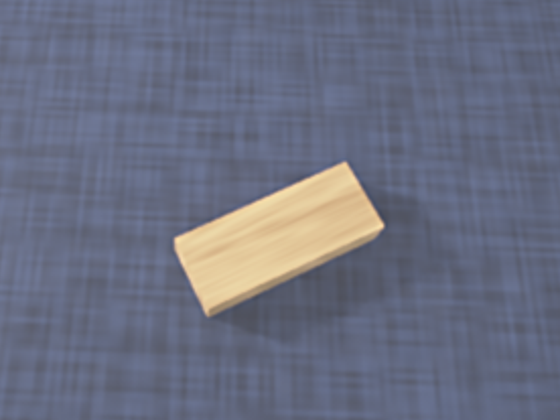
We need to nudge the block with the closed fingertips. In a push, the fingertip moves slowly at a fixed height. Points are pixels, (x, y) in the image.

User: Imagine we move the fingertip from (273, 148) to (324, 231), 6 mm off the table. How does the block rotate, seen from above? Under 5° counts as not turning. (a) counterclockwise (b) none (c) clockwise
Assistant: c
